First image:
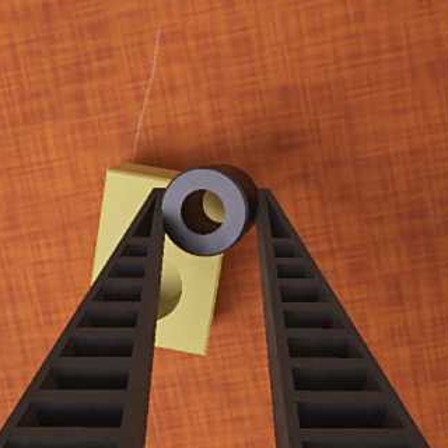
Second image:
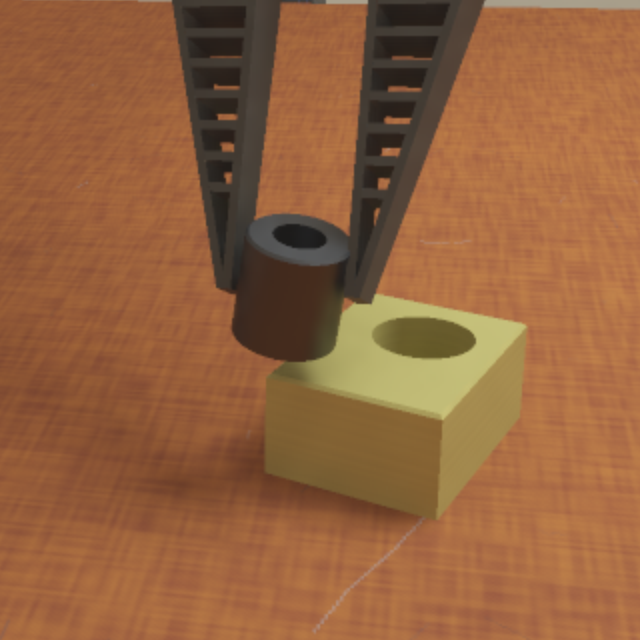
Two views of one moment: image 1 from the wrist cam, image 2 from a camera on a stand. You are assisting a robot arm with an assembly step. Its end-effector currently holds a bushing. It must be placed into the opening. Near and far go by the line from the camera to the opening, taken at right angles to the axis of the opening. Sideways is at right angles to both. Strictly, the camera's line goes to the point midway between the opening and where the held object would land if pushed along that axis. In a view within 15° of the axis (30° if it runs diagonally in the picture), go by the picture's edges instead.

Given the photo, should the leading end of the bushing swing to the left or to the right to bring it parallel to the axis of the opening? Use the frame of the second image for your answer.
right
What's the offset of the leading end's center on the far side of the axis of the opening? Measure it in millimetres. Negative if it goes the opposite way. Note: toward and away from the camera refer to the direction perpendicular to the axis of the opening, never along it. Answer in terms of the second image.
-22
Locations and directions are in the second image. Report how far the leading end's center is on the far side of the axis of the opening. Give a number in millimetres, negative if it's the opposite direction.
-22
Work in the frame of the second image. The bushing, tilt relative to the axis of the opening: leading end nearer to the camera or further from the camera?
further
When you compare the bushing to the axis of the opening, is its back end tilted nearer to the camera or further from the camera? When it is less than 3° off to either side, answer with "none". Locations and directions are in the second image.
nearer
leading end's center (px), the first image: (221, 203)
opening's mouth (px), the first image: (145, 286)
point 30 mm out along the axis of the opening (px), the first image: (123, 323)
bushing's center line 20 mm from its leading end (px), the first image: (205, 210)
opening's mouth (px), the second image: (423, 337)
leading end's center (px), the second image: (283, 333)
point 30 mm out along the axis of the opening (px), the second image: (430, 210)
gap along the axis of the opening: 9 mm
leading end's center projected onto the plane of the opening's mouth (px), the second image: (282, 371)
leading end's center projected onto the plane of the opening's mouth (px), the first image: (223, 198)
